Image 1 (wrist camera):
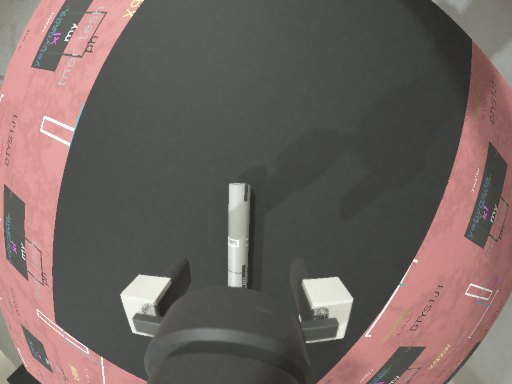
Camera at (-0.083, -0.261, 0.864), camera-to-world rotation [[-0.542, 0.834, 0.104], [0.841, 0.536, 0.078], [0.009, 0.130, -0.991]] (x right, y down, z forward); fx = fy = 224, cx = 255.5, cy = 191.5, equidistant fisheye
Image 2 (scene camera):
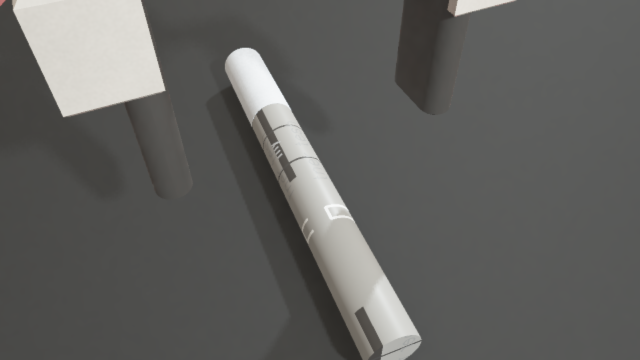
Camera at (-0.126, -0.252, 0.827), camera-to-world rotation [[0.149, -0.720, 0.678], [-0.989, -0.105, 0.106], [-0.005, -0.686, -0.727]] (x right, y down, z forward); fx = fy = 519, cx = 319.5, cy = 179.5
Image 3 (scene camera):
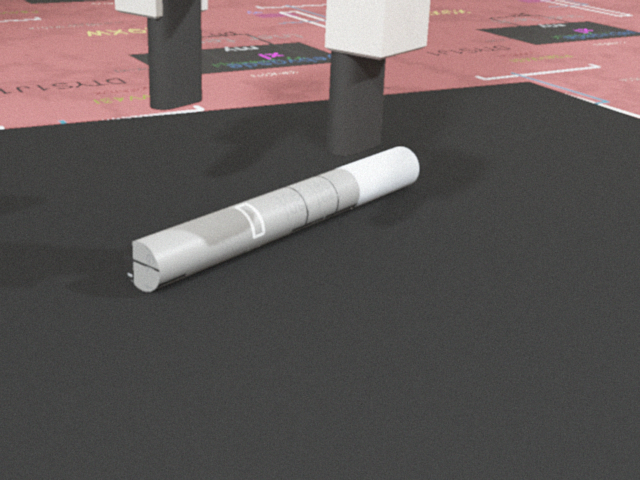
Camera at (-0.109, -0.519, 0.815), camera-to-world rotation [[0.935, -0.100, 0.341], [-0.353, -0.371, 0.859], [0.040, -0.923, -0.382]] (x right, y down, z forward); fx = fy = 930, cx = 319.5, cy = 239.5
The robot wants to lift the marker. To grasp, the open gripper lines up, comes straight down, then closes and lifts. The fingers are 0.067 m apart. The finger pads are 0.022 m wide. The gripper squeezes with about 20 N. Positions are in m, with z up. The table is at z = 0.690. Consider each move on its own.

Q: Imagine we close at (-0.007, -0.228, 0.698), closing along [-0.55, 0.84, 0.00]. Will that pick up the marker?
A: Yes

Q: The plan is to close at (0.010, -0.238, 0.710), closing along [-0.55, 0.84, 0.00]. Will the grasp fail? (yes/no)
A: yes

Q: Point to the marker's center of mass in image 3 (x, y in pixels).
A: (292, 208)
